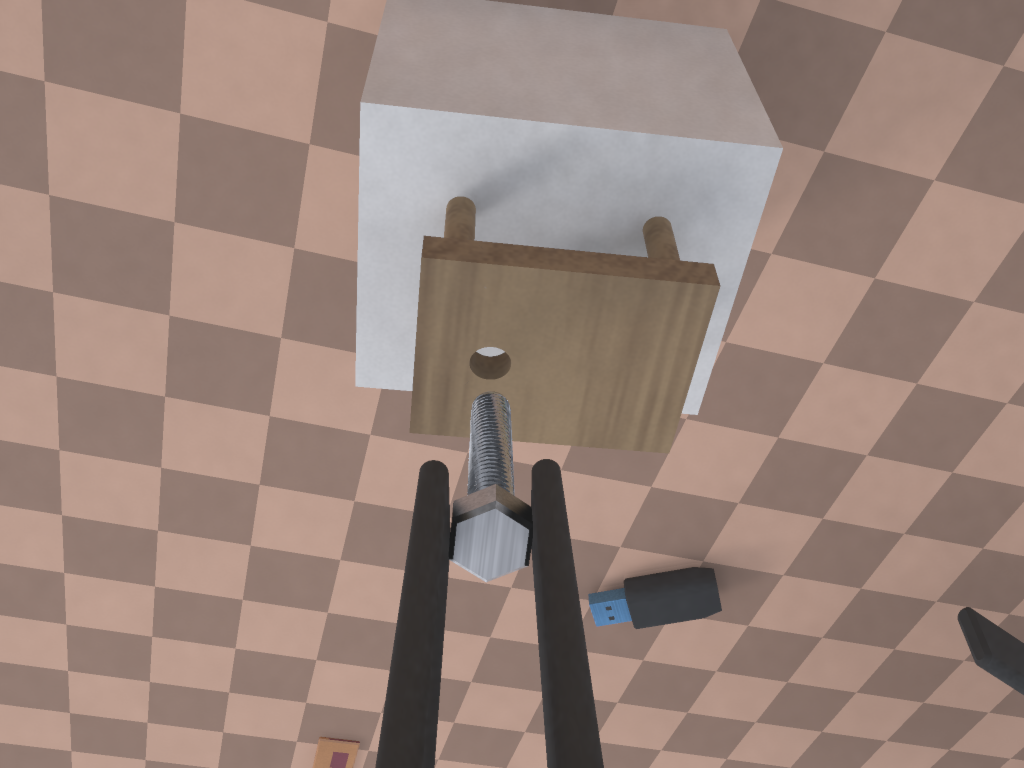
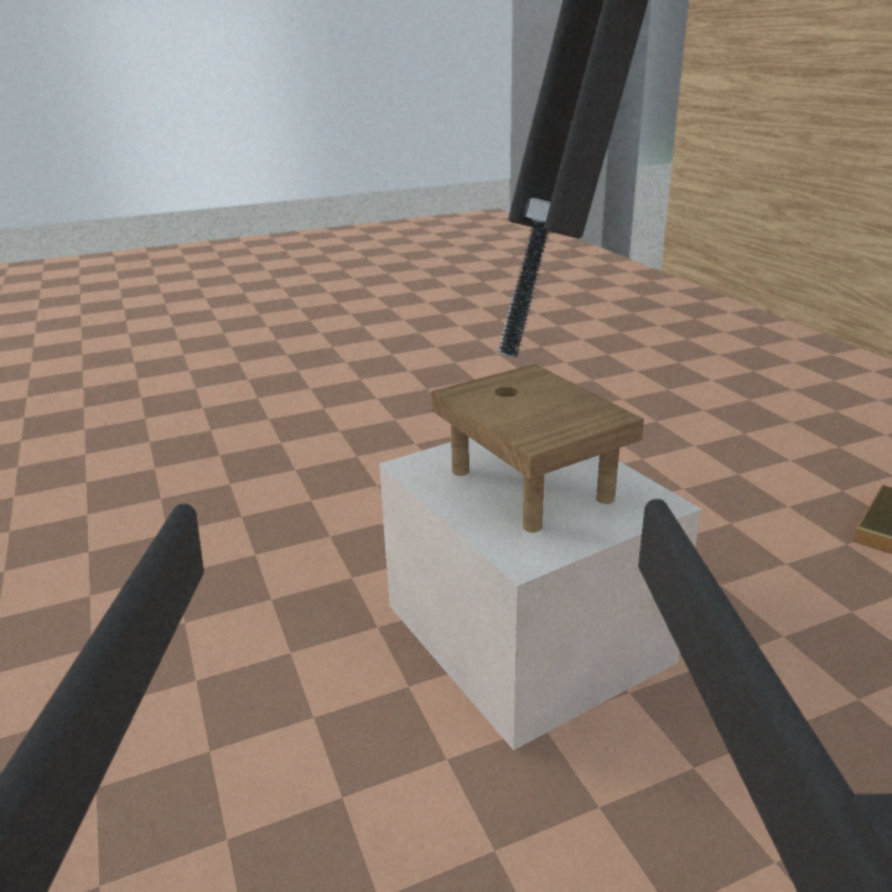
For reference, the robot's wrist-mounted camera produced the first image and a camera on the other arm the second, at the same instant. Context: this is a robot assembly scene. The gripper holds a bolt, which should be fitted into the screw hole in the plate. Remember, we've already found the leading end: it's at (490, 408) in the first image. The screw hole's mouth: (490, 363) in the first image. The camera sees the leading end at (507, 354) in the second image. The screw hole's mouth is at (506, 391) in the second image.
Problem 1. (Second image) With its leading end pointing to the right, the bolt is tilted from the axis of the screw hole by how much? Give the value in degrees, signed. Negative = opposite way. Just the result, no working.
-14
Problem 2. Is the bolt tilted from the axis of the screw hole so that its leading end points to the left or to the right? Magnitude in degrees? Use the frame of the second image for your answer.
Left, 14°
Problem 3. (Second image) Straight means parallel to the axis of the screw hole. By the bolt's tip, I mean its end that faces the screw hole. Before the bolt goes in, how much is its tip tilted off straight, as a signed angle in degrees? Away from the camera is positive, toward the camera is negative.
-12°
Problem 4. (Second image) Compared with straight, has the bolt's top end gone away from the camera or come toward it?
Away
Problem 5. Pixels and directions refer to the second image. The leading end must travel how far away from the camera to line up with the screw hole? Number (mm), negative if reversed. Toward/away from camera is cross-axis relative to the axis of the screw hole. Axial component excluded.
0.1
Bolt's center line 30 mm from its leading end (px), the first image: (491, 505)
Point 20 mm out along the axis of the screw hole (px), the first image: (489, 451)
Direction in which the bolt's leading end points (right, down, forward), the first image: [-0.03, -0.38, 0.93]
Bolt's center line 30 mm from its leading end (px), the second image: (537, 239)
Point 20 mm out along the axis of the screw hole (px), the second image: (507, 320)
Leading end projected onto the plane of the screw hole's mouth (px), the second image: (506, 392)
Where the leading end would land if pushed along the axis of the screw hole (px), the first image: (491, 363)
